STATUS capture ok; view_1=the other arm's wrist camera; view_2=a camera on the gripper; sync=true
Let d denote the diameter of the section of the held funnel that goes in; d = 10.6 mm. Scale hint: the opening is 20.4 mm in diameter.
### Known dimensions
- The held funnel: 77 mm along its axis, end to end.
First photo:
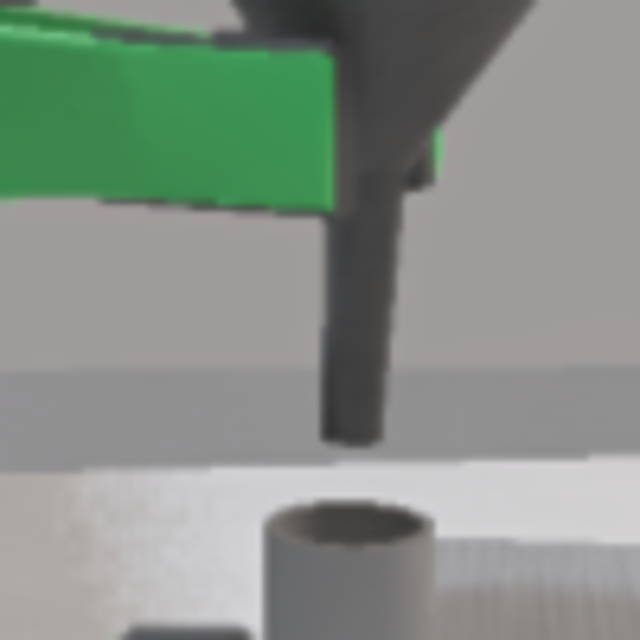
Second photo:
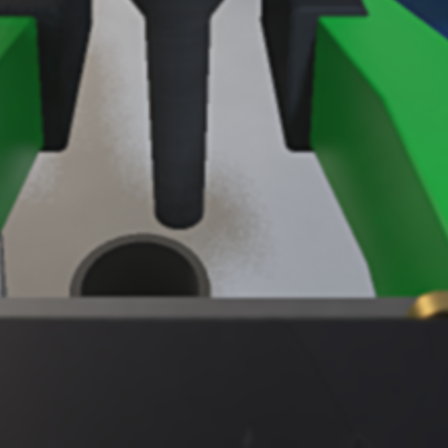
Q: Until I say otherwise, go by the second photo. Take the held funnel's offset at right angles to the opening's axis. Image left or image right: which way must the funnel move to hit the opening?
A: Image left
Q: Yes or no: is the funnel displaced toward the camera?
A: No
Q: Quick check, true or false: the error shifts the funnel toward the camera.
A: False
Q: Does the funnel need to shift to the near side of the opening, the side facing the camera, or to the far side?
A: near
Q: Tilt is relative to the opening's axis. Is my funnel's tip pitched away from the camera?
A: No.
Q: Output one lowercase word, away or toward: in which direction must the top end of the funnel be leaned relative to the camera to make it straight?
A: toward
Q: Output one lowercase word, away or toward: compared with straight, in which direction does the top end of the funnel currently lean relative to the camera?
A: away
